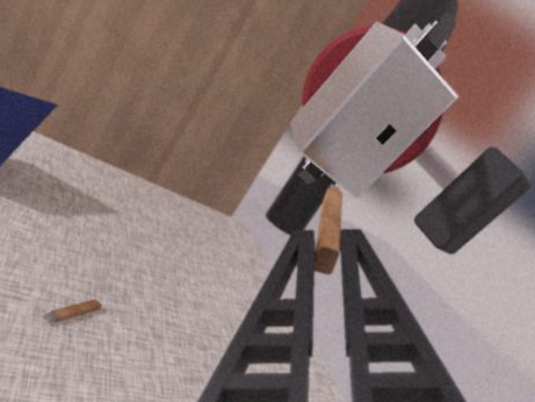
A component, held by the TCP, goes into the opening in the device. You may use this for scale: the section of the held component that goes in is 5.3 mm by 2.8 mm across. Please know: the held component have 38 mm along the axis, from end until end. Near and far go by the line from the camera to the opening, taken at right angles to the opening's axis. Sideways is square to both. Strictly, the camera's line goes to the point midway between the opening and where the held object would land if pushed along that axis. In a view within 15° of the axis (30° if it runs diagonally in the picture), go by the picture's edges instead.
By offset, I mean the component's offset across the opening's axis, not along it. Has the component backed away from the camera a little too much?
Yes
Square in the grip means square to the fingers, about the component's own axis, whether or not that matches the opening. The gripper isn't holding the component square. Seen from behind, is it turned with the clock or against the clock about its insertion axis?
It's turned with the clock.
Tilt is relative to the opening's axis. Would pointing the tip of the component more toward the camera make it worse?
No
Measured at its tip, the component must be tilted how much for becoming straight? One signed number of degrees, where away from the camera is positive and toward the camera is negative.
-8°
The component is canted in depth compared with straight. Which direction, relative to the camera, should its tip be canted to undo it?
Toward the camera
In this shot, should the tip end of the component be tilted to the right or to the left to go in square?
It should be tilted to the left.
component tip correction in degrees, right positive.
-10
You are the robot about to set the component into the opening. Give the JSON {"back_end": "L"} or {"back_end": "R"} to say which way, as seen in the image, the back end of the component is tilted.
{"back_end": "L"}
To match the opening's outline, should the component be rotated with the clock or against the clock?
with
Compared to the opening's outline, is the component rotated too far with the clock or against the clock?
against
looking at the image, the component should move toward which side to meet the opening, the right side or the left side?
the right side
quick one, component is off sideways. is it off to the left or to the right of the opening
to the left
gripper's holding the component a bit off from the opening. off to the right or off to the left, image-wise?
to the left
